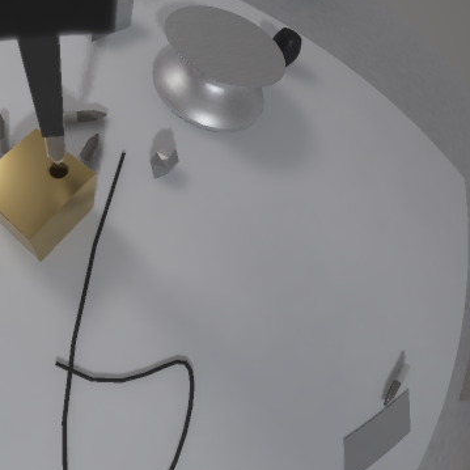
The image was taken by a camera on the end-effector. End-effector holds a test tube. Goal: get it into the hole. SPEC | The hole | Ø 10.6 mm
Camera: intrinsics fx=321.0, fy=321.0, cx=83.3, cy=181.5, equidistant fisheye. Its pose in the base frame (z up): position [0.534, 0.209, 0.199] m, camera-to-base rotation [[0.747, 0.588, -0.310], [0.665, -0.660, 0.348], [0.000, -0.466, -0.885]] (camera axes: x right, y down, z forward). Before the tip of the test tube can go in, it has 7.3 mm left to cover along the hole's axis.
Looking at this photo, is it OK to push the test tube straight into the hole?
Yes. It's lined up and straight, so push it straight in.

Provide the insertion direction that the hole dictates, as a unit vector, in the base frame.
[0.00, 0.00, -1.00]

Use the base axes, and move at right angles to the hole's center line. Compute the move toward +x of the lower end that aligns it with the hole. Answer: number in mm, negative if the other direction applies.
0

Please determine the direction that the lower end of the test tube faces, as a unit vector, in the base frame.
[0.00, 0.00, -1.00]
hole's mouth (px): (58, 169)
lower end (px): (58, 162)
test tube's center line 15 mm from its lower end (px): (56, 146)
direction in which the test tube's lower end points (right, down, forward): [0.00, 0.47, 0.88]
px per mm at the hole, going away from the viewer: 1.6
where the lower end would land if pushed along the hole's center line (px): (58, 169)
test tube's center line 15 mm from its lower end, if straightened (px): (55, 146)
